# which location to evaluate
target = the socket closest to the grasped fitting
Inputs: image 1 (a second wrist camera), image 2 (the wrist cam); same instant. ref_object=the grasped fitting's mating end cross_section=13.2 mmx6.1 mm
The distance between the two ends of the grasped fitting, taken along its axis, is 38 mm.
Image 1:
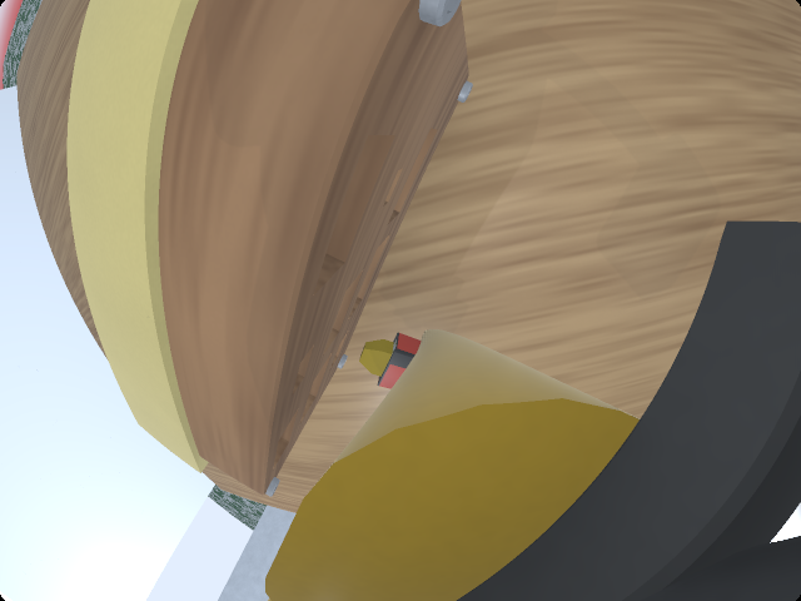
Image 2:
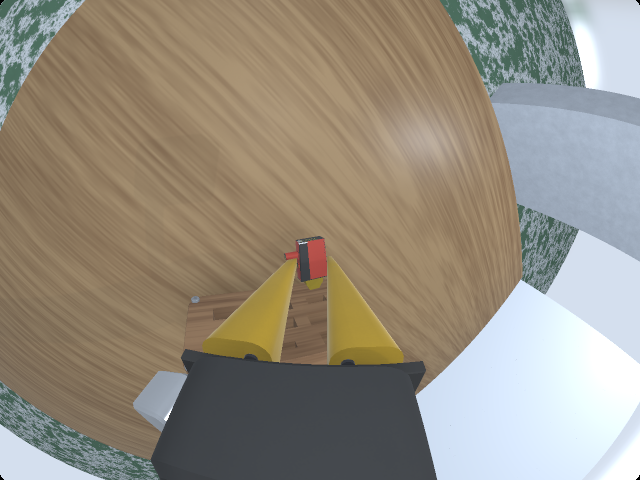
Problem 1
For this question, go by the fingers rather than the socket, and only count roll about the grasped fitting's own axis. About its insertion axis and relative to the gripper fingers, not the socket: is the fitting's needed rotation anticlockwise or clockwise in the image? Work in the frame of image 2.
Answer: clockwise

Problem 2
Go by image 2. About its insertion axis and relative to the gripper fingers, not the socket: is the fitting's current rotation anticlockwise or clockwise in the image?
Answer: anticlockwise

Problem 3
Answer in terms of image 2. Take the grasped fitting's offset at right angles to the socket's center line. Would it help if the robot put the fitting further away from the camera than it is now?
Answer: No

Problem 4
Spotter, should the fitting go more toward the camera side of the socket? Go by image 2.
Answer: Yes

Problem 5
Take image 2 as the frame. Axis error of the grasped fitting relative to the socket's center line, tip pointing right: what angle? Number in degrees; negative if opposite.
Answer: +6.1

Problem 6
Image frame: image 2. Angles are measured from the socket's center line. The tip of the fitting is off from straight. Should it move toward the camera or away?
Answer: away

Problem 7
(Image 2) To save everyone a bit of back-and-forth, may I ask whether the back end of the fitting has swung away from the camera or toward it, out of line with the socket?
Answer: Away
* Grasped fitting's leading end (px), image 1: x=362, y=351
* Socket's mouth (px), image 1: x=339, y=350
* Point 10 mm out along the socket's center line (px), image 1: x=364, y=363
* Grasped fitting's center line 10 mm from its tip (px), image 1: x=388, y=360
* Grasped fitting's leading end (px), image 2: x=313, y=288
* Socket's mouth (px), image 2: x=316, y=299
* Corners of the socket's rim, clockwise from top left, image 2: x=305, y=297, x=323, y=294, x=327, y=300, x=308, y=303
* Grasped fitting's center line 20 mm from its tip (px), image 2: x=311, y=263
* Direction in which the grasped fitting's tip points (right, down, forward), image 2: [0.07, 0.96, 0.26]
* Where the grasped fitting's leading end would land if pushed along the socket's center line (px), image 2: x=313, y=296
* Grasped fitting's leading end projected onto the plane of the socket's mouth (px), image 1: x=343, y=342

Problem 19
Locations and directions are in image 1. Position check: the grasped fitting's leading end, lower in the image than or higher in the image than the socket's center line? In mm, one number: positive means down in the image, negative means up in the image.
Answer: -3

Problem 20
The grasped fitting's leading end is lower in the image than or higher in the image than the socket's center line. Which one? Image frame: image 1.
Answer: Higher

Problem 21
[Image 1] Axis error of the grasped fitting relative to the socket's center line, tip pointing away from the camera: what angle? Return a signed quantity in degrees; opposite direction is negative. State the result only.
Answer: -4.4

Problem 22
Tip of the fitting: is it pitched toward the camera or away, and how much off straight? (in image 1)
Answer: Toward, 4.4°
